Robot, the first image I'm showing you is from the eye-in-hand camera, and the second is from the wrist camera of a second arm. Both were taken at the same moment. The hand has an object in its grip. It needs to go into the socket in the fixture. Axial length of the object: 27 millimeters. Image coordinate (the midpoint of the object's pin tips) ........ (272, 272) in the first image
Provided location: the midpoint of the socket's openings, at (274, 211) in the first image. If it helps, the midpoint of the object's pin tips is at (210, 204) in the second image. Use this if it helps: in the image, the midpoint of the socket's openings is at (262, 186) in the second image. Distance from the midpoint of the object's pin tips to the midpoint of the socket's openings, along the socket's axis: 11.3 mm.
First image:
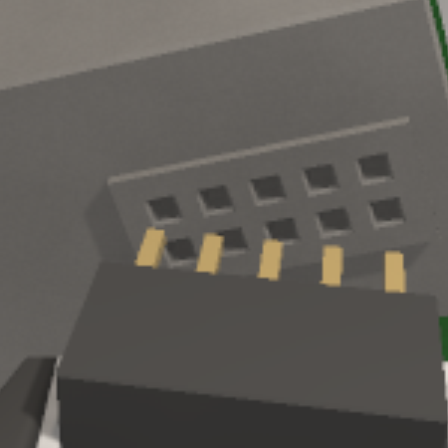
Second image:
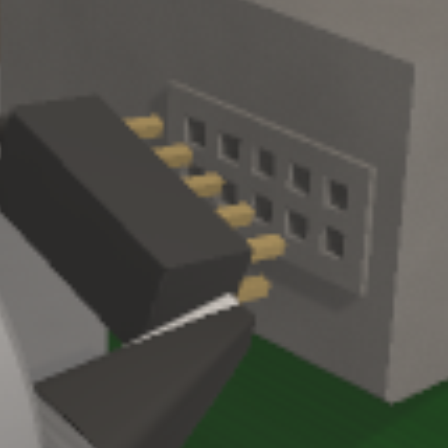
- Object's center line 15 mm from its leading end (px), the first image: (259, 366)
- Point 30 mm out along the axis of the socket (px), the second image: (119, 234)
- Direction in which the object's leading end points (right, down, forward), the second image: [0.72, -0.17, 0.68]
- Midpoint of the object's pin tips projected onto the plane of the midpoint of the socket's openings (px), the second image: (261, 186)
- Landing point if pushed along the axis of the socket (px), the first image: (274, 211)

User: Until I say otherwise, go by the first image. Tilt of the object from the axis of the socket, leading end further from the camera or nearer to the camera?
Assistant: Further

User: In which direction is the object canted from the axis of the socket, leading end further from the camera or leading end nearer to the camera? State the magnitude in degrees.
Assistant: 3° further

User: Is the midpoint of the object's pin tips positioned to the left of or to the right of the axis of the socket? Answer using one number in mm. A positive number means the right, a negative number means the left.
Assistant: 0

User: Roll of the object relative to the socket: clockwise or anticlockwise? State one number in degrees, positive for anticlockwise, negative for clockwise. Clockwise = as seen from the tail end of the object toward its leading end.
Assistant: -16

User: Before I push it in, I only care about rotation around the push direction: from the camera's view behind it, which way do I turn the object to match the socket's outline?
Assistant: Counterclockwise

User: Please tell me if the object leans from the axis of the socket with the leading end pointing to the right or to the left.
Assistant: Right

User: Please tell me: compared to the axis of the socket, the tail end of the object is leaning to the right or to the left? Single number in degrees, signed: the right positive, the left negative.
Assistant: -5

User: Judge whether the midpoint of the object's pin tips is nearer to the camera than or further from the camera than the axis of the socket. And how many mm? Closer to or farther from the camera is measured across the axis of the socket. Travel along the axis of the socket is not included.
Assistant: 0 mm
